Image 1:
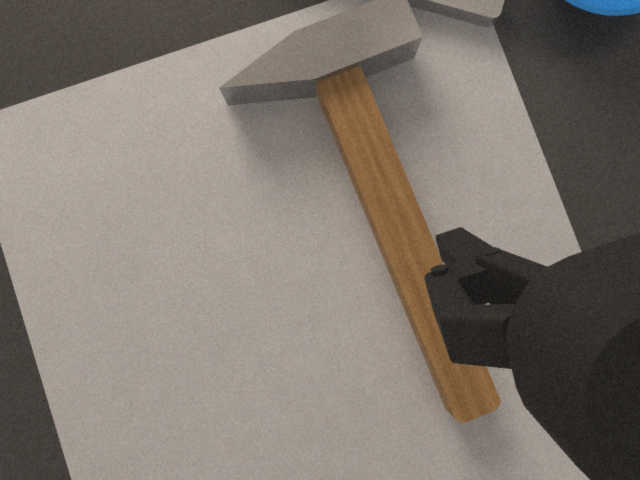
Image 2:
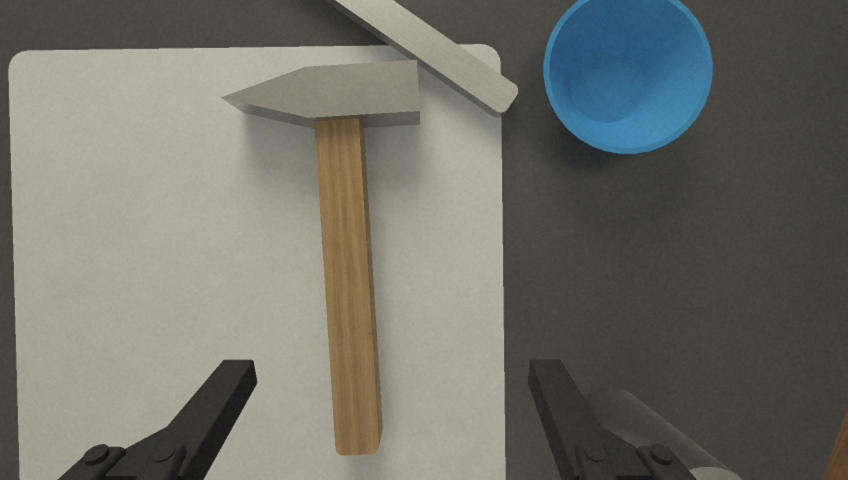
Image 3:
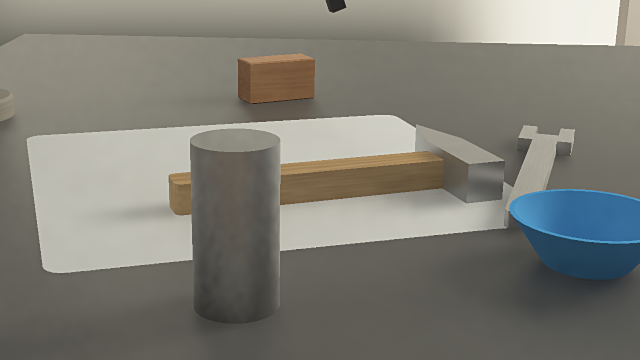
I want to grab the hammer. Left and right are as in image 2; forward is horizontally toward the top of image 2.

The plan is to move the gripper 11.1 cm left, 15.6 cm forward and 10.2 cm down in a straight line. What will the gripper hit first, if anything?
Nothing
